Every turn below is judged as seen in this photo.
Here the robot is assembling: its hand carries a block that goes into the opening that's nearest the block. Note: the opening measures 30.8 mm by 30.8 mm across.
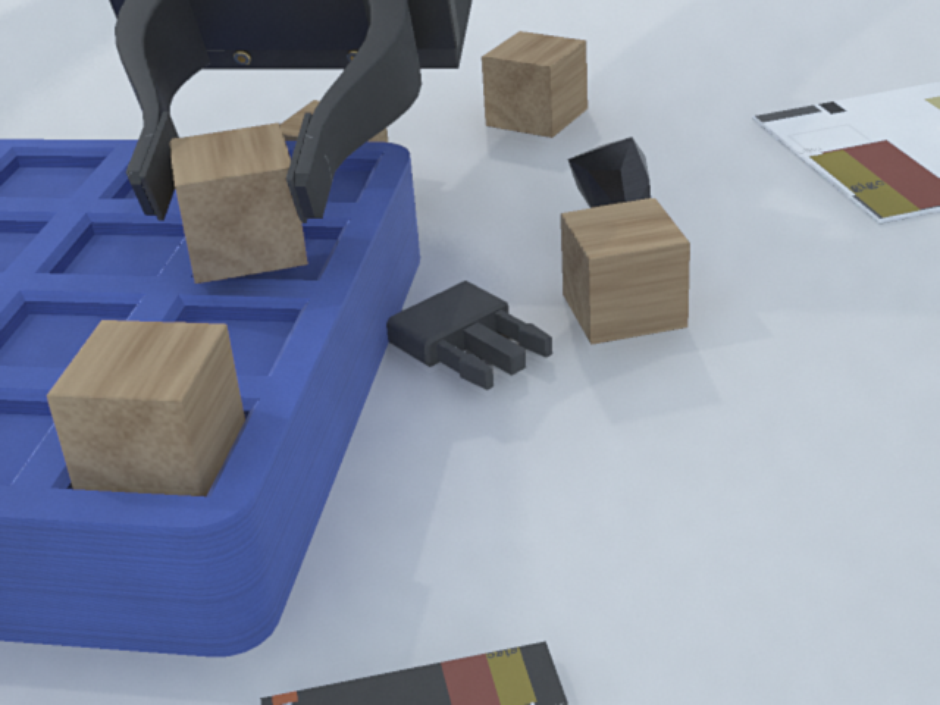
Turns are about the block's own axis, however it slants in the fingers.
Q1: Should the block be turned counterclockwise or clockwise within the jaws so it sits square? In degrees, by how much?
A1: Clockwise, 22.8 deg
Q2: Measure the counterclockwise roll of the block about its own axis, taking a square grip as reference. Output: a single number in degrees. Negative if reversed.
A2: 22.8
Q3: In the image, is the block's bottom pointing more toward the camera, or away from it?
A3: Away
